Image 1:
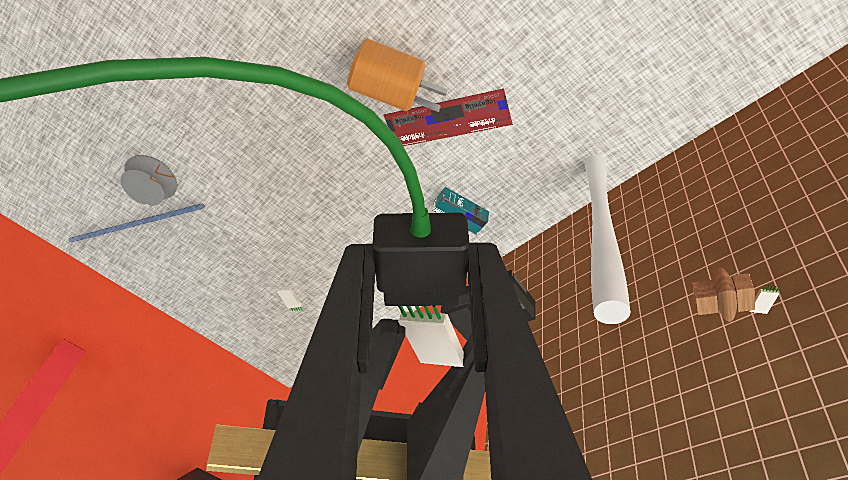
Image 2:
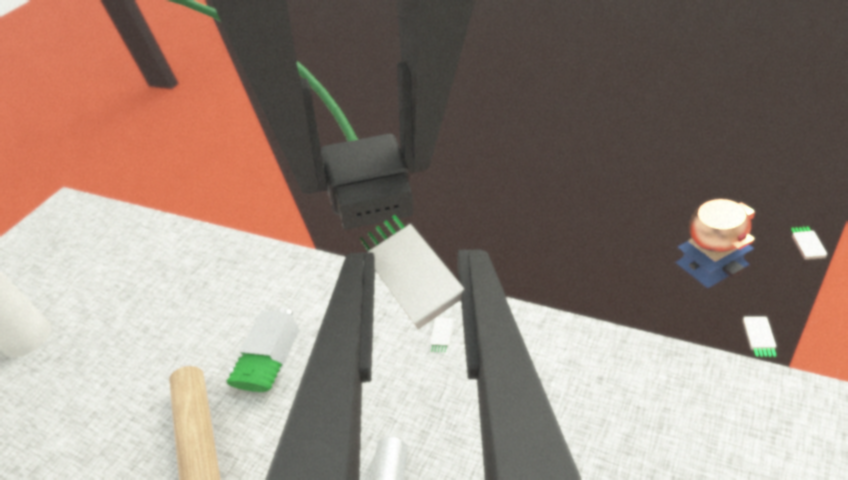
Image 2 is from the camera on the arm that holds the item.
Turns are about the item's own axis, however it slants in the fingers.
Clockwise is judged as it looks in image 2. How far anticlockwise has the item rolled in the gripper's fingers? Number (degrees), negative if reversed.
15
